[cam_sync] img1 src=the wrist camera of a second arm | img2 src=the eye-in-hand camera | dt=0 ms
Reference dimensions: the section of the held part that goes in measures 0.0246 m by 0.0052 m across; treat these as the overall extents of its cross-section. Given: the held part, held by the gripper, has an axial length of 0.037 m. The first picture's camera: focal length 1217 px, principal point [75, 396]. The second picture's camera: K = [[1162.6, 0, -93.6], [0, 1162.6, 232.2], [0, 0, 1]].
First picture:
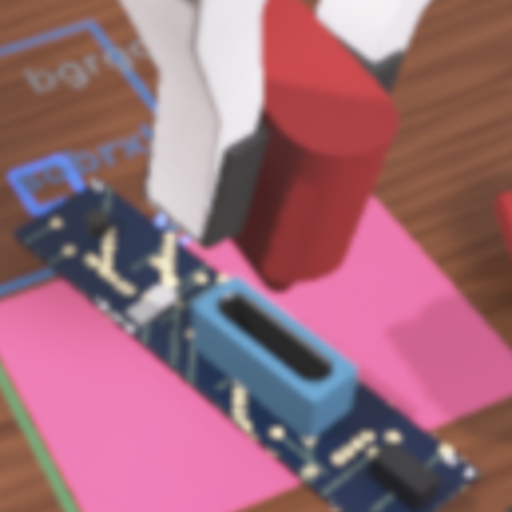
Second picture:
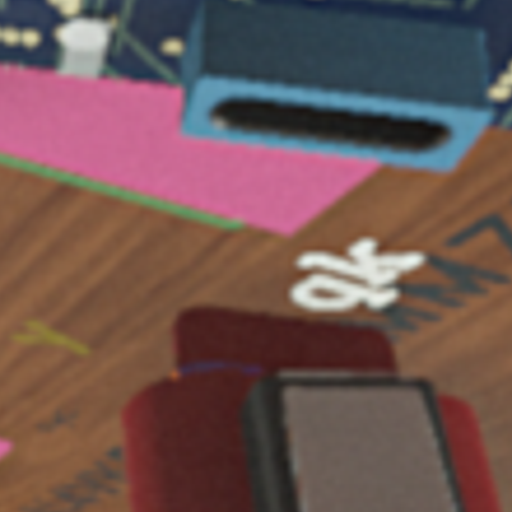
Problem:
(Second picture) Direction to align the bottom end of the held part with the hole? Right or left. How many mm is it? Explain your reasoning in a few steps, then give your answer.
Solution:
Leading end at [280, 327], hole at [329, 125]
Gap along the axis ≈ 23.4 mm
Pushed straight in, it lands at [279, 141]
Its miss has a component of 49.7 px left
Scale that way ≈ 9.4 px/mm
Offset = 49.7 / 9.4 = 5.3 mm
Answer: 5.3 mm right

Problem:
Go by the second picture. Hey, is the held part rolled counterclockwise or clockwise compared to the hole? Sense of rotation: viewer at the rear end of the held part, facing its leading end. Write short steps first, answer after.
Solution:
Across its leading end, its midline runs from [178, 313] to [379, 340]
Matched to the hole, that would run from [171, 325] to [390, 329]
So it's rolled about 13° clockwise
Answer: Clockwise

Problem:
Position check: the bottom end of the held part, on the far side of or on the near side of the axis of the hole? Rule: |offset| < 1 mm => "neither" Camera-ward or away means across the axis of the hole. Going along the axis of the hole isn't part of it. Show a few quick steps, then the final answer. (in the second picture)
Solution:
The second picture: leading end at [280, 327], hole at [329, 125]
The first picture: leading end at [246, 242], hole at [273, 335]
Let g be the gap along the axis, d the offset away from the second picture's camera, and s the offset to the right in the second picture
s ≈ -5.3 mm
In the second picture it looks 20.7 mm out along the axis: 0.82 g + 0.57 d + 0.01 s = 20.7
In the first picture it looks 14.9 mm out along the axis: 0.65 g - 0.7 d - 0.29 s = 14.9
Solving: g = 23.4 mm, d = 2.7 mm
Answer: Far side

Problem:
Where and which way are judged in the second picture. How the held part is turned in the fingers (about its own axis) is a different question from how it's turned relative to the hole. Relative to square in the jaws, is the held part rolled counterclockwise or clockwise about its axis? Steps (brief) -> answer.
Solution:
Across its leading end, its midline runs from [178, 313] to [379, 340]
Square in the fingers, that would run from [171, 325] to [390, 329]
So it's rolled about 13° clockwise
Answer: Clockwise

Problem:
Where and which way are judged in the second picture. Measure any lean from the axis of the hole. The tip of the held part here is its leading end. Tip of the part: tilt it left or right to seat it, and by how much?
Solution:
Right by 8°

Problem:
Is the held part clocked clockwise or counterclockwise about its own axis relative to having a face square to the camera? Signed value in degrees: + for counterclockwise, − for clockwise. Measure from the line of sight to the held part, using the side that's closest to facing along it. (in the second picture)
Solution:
-33
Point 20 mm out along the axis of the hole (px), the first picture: [281, 257]
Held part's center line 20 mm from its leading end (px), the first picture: [272, 154]
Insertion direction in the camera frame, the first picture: [0.06, 0.61, 0.79]
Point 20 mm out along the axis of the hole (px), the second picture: [334, 285]
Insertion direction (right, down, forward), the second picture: [0.15, -0.87, 0.48]
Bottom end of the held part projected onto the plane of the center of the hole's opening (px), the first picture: [239, 335]

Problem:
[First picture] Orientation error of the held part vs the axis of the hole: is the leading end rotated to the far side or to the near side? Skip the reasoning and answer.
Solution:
Far side

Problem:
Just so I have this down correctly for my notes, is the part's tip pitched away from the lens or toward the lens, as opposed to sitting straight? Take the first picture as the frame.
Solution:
Away
